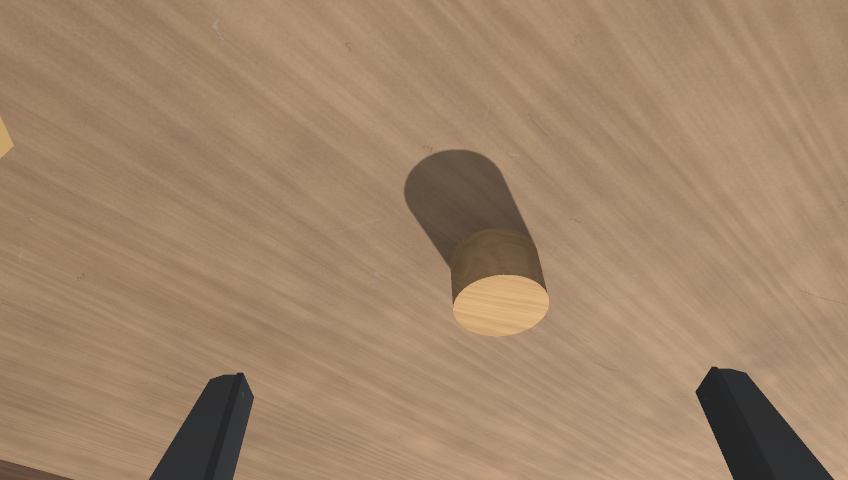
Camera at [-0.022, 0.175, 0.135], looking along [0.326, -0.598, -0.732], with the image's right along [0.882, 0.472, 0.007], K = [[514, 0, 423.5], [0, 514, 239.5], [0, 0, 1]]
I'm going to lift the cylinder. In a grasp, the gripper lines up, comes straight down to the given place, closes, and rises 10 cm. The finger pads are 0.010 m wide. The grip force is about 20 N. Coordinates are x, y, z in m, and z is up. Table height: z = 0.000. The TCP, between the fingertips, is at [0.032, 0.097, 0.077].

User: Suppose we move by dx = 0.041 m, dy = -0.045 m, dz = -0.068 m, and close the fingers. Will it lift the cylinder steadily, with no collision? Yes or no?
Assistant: No
